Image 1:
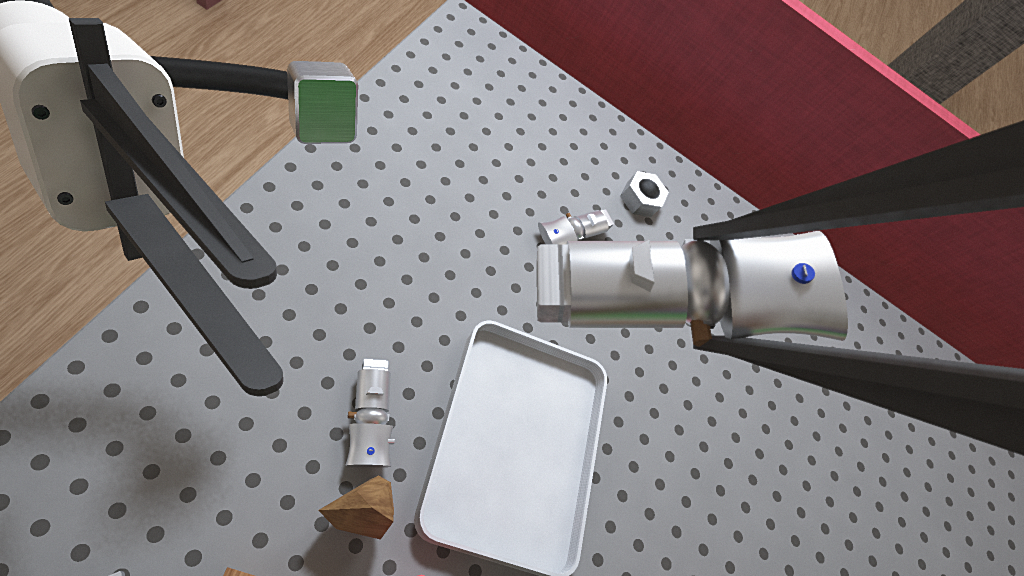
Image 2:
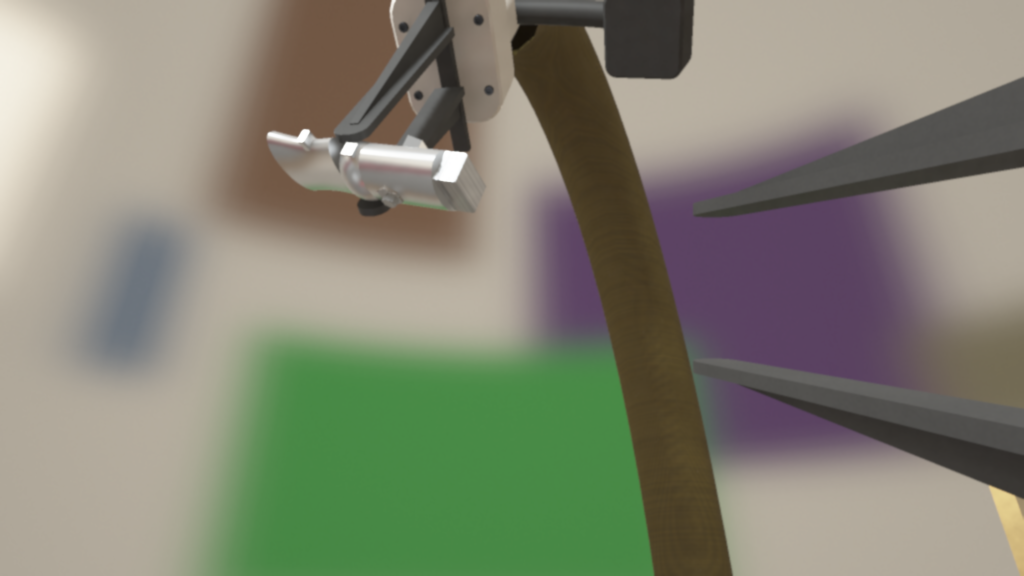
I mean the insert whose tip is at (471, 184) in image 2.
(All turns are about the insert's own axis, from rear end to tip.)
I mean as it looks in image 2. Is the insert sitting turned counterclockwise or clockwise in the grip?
counterclockwise
